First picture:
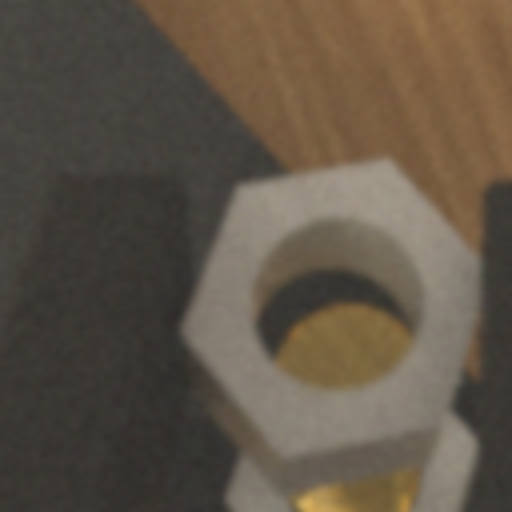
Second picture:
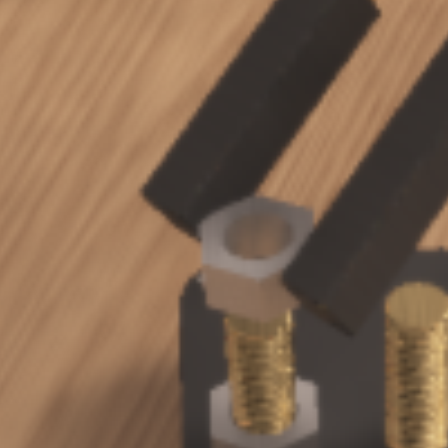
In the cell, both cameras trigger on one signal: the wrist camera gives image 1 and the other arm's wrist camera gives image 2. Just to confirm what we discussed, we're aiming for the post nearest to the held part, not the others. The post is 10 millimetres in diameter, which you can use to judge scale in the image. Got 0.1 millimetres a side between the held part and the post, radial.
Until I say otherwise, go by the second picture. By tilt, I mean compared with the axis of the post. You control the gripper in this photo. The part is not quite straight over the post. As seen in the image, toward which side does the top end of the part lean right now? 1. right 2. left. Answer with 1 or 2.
2
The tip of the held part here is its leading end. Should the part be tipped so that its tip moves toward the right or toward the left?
Its tip should move toward the left.
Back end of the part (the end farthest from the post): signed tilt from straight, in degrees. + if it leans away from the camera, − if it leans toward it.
2.9°
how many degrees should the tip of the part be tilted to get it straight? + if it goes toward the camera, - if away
-2.9°
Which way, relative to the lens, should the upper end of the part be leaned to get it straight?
Toward the lens
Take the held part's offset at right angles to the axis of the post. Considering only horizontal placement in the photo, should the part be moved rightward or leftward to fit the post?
It should be moved leftward.
